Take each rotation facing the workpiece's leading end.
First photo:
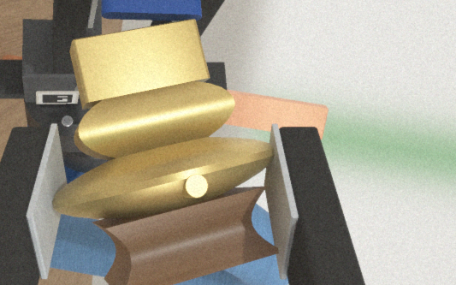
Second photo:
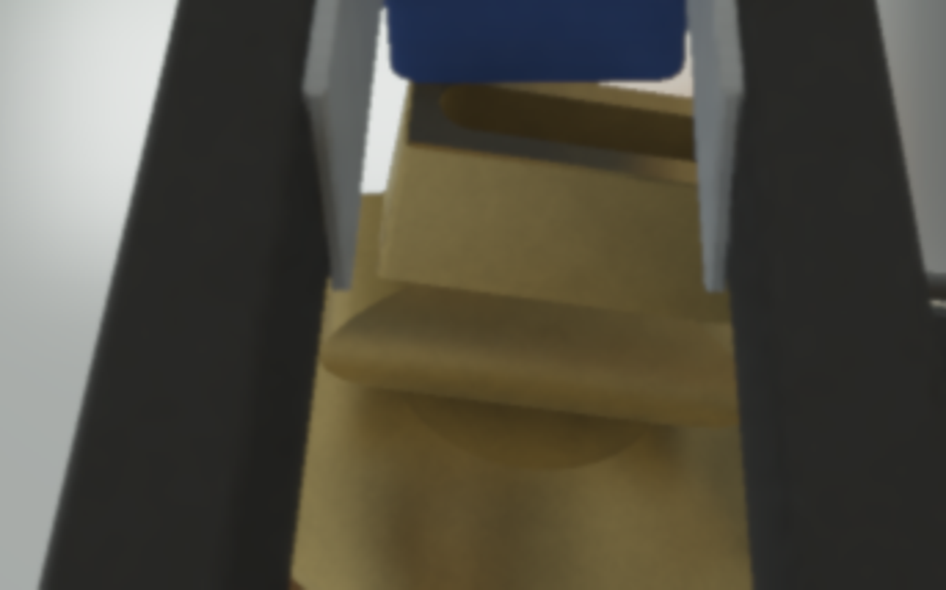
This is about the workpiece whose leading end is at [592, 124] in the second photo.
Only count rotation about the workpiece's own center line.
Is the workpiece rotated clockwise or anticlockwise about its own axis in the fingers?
anticlockwise
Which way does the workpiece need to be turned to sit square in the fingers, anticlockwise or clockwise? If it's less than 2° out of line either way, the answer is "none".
clockwise
